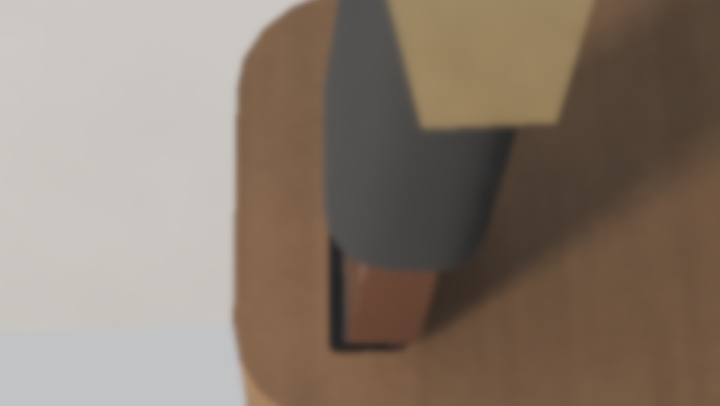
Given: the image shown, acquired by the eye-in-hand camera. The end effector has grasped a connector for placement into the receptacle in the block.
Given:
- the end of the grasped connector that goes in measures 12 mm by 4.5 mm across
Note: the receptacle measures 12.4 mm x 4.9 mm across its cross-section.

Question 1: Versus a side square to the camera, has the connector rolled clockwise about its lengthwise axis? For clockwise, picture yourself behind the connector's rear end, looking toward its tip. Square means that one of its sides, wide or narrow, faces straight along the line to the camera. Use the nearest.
no
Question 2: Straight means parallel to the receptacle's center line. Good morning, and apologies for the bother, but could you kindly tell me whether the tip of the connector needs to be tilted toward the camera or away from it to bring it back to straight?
Toward
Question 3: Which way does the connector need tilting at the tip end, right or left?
Right
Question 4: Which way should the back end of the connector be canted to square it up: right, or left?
It should be canted left.
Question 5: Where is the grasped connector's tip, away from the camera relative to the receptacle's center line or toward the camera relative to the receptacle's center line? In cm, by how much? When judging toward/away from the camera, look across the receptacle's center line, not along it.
toward, 0.01 cm
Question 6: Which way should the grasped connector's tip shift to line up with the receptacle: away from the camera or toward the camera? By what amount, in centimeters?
away, 0.01 cm
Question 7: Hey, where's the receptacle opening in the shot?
(367, 271)
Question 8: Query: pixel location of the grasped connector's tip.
(381, 259)
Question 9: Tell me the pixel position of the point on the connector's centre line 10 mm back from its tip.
(399, 177)
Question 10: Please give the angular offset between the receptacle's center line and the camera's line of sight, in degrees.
37.3°
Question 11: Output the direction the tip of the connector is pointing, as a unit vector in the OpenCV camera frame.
[-0.14, 0.41, 0.90]
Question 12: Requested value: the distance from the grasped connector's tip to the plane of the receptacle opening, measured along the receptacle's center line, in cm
0.13 cm
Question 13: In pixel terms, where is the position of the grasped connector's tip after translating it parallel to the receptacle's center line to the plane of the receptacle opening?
(382, 272)
